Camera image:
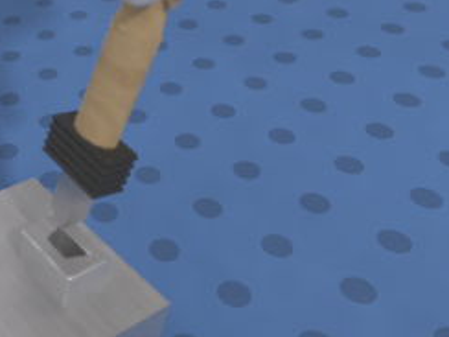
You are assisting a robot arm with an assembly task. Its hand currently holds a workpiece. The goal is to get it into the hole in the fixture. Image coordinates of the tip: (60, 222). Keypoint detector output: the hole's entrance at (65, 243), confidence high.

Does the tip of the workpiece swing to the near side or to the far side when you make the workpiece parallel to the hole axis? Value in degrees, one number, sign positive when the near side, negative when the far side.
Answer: -4

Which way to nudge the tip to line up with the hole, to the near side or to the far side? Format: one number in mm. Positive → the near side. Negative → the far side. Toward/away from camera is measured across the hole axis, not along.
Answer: 4.6

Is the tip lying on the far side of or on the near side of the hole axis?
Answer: far side

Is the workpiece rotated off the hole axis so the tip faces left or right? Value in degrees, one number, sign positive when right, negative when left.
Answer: -11

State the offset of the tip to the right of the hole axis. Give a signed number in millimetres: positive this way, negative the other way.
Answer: -1.8
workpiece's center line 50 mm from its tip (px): (129, 47)
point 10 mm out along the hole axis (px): (69, 214)
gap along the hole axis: 2.8 mm
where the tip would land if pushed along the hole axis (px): (59, 229)
